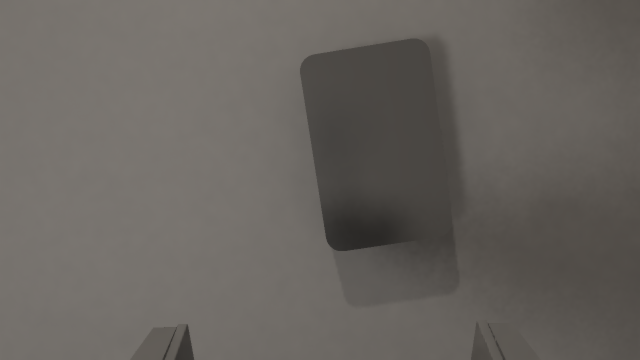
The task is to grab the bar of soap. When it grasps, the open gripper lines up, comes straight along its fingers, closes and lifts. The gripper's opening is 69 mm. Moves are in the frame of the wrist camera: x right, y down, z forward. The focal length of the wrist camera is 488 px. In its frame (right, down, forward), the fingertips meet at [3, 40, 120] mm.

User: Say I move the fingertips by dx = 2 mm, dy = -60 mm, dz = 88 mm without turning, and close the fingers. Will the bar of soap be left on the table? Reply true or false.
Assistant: true

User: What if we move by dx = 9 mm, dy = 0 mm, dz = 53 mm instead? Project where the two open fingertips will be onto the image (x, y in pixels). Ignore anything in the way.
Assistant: [257, 293] and [452, 291]

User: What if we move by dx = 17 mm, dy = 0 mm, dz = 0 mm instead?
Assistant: [260, 344] and [541, 340]
